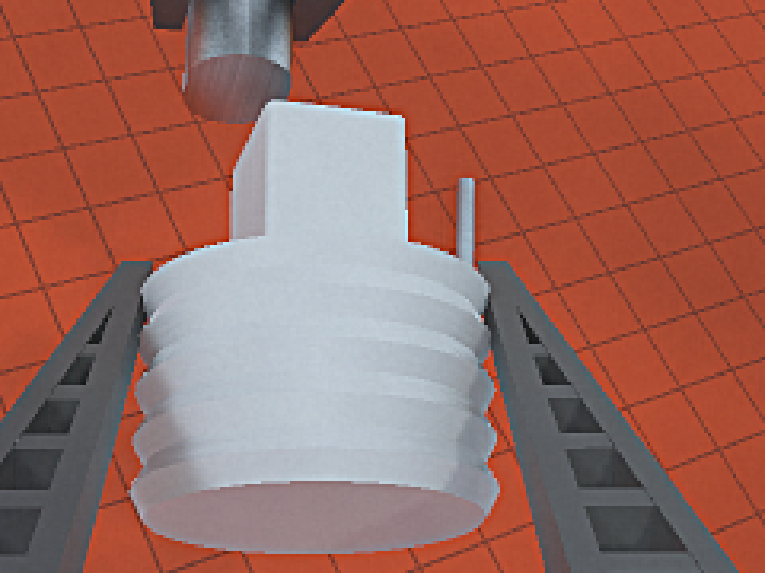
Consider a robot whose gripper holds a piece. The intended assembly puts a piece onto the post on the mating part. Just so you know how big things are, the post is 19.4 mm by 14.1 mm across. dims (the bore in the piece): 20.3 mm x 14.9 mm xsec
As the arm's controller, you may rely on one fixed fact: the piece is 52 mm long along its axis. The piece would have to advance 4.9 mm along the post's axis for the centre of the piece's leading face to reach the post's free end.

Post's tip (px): [237, 90]
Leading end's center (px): [315, 146]
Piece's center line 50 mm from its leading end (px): [314, 504]
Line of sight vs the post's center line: 61°
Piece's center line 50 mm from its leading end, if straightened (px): [315, 504]
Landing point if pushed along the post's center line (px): [315, 114]
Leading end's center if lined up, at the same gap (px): [236, 122]
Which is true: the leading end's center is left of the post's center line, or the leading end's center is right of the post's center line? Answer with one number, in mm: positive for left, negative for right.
-10.8
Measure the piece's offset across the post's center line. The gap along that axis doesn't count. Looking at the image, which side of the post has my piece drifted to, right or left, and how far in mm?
Right, 10.8 mm
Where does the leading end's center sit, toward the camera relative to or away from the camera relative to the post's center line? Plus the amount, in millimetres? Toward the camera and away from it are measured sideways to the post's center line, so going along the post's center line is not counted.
Away, 6.6 mm
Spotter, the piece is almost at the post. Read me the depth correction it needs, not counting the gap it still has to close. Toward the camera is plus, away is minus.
+6.6 mm
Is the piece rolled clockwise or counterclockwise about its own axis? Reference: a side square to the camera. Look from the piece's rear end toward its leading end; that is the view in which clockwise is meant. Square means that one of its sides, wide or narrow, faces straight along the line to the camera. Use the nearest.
Clockwise
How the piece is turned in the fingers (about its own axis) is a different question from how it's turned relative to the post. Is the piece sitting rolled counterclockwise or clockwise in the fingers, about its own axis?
Clockwise
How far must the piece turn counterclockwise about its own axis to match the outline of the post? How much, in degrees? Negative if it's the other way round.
4
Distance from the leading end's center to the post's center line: 12.6 mm
